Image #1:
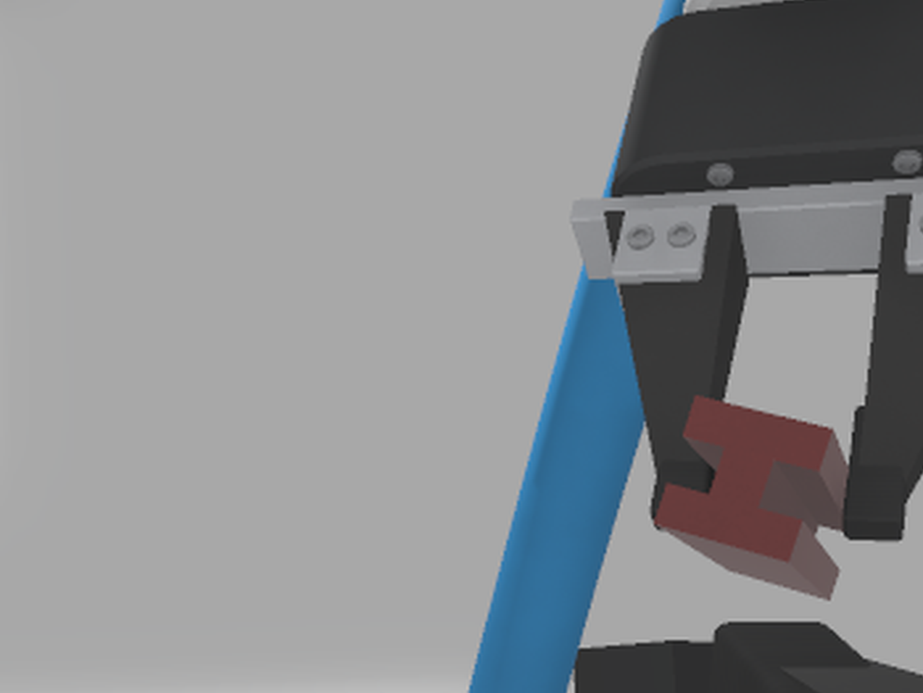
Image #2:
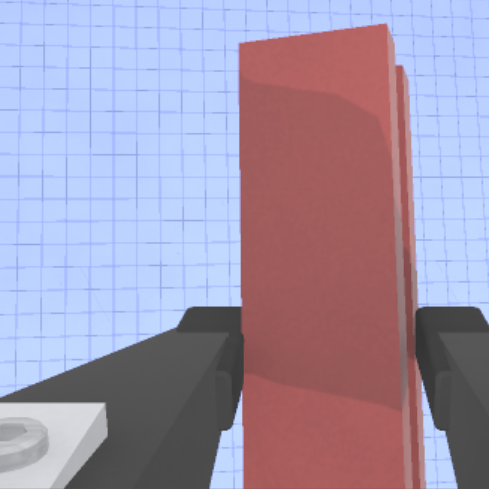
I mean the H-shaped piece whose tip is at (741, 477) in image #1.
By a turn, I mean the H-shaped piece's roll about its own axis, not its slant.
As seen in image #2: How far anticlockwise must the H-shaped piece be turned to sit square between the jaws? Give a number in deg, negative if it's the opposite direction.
-13
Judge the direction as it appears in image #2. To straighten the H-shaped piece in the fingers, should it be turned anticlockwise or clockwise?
clockwise
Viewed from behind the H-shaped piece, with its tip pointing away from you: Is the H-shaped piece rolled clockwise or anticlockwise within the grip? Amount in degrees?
13° anticlockwise
